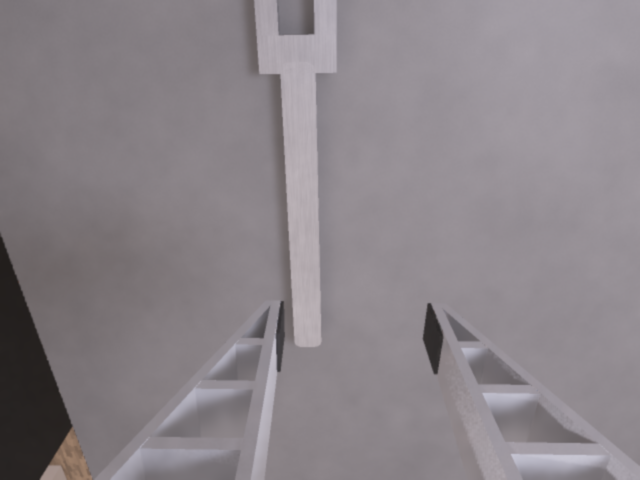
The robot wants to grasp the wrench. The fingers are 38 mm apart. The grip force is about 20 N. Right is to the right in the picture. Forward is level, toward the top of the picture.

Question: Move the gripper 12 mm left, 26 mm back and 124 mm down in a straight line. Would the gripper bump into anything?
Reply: No
